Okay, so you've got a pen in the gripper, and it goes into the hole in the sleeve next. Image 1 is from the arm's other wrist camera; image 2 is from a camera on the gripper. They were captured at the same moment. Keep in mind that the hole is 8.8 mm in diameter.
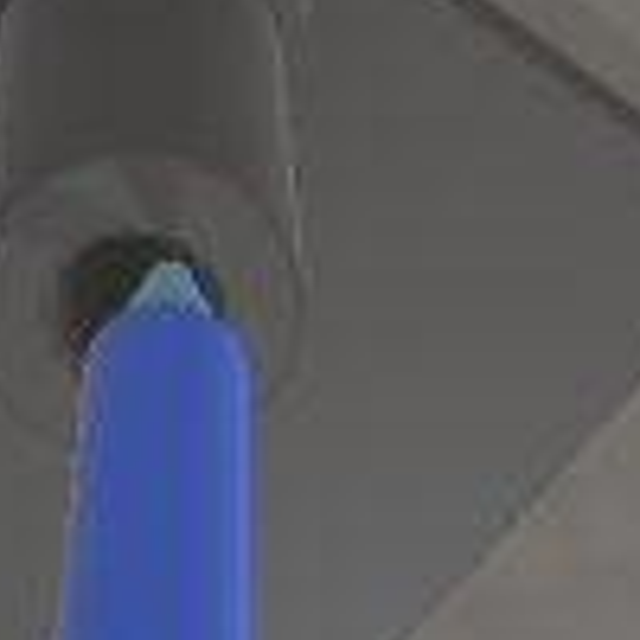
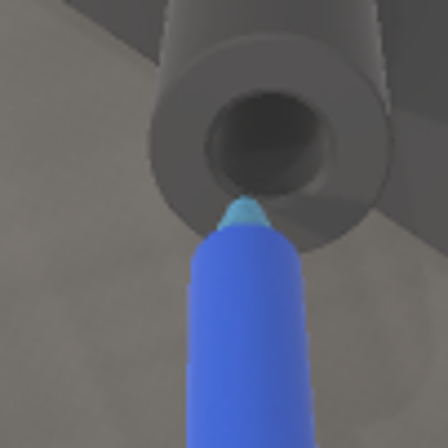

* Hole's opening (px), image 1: (132, 312)
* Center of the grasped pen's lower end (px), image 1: (171, 255)
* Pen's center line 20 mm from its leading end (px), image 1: (161, 436)
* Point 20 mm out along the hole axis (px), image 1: (127, 498)
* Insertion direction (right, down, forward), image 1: [-0.02, -0.38, 0.93]
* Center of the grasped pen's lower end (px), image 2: (244, 192)
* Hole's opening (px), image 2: (271, 149)
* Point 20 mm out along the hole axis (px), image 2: (270, 269)
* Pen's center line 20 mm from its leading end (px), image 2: (247, 316)
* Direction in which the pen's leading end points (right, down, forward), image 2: [-0.06, -0.38, 0.92]
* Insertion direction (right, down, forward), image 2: [-0.04, -0.38, 0.93]
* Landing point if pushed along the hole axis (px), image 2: (244, 191)
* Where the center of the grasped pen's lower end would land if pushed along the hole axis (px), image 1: (171, 253)
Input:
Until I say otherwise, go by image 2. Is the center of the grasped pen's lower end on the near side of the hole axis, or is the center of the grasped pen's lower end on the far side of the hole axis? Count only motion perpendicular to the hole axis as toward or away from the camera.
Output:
Far side
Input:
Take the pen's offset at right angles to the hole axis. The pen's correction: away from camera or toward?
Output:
Toward the camera.
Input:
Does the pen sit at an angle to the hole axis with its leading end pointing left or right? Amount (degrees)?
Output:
1 degree left
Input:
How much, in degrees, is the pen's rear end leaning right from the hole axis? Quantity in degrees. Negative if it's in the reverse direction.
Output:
+1
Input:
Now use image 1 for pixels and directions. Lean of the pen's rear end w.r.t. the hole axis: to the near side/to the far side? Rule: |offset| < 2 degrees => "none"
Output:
none
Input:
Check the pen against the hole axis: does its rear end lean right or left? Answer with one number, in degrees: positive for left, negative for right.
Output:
+1
